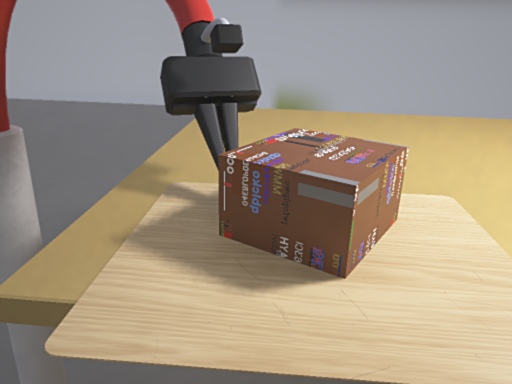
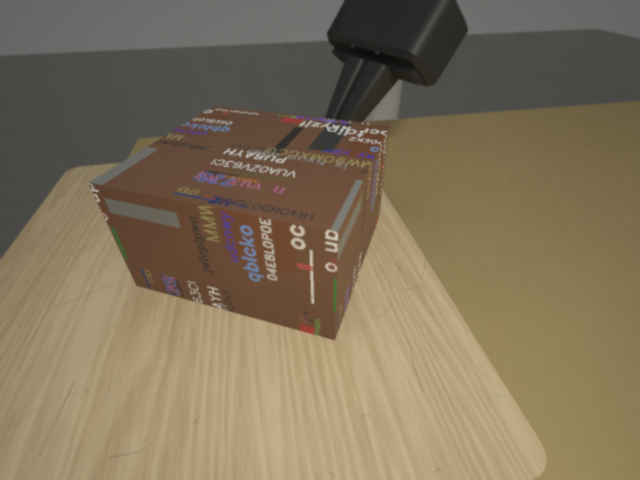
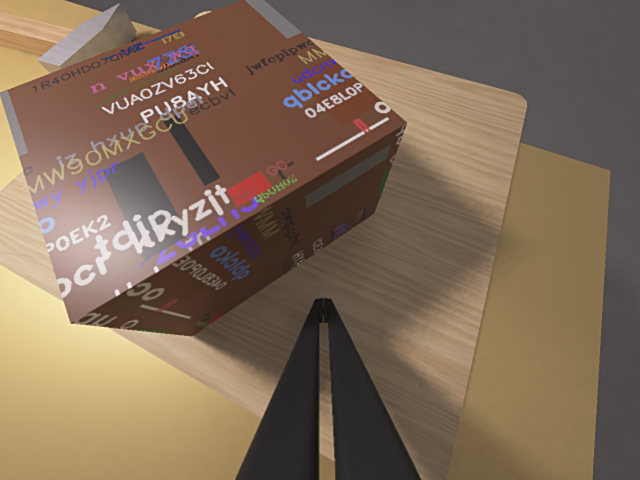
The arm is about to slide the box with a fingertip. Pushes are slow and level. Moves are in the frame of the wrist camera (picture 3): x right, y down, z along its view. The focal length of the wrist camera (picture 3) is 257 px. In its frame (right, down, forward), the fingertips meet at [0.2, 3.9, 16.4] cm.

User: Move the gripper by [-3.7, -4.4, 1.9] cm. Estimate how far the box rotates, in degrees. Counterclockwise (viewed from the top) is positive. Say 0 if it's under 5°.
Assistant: 0

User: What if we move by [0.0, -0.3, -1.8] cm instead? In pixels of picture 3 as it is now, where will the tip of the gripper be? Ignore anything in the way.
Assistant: [323, 303]
